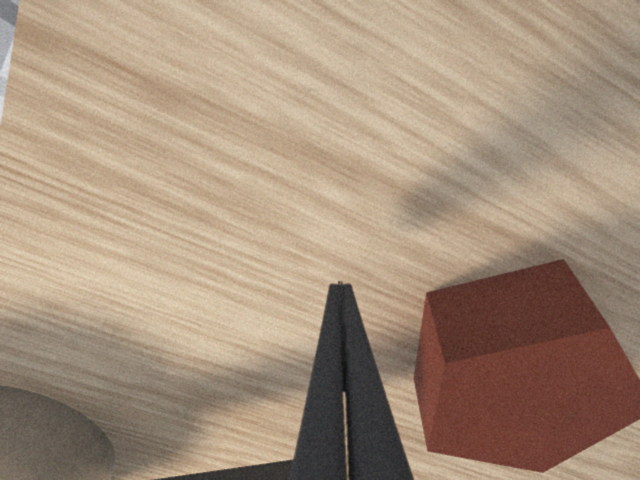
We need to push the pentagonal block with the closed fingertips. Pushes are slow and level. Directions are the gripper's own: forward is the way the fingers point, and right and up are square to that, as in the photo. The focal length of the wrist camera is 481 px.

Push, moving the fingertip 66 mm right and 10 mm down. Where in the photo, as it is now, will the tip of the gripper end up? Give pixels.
[526, 317]

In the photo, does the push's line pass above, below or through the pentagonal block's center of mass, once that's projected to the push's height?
Above it

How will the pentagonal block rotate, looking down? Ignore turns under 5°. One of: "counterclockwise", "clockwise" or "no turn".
clockwise
